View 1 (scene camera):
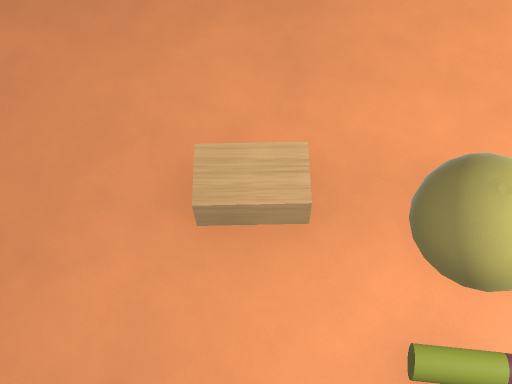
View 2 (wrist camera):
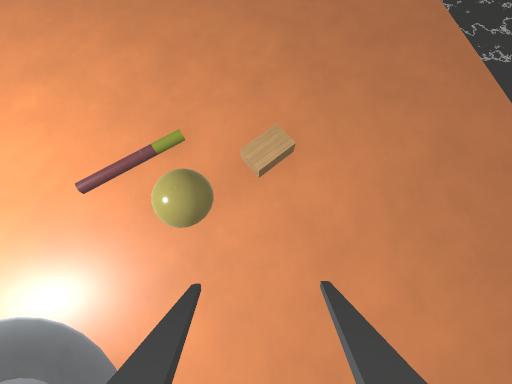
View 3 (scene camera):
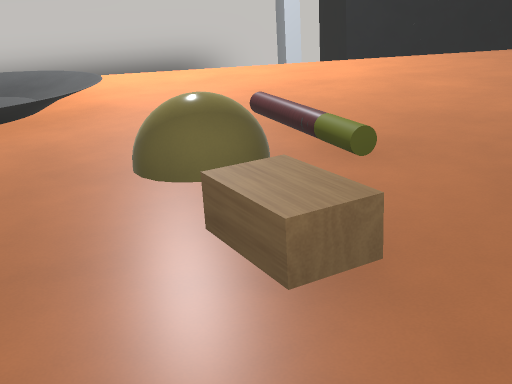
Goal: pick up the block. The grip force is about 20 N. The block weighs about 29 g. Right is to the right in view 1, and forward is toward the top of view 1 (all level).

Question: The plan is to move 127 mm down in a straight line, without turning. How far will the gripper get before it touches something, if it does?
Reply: All the way
